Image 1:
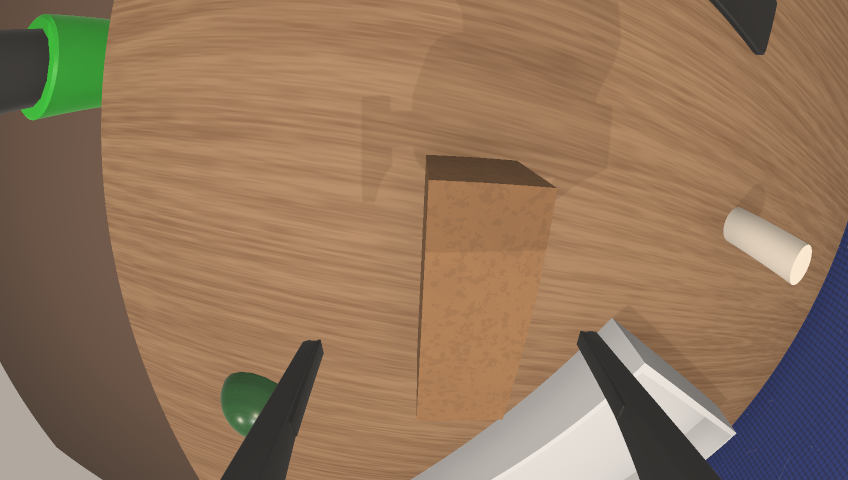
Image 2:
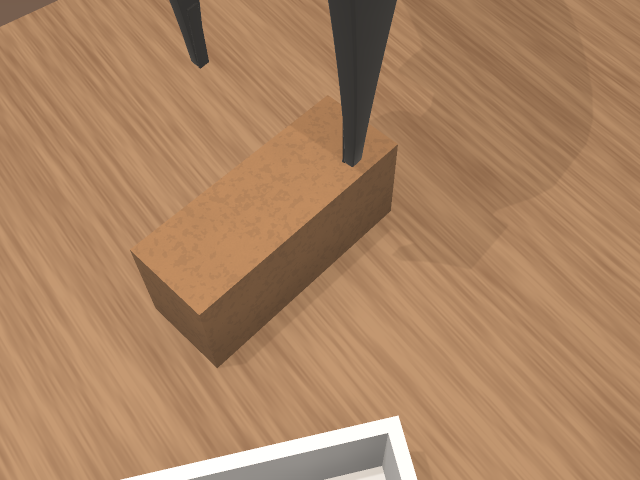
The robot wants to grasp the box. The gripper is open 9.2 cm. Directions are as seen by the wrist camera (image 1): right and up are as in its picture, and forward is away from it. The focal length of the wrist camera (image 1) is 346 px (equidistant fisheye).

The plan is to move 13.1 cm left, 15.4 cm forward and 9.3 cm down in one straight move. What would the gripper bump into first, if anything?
The box

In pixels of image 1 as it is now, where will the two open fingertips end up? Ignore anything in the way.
(242, 382) and (336, 390)

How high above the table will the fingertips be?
-1.1 cm
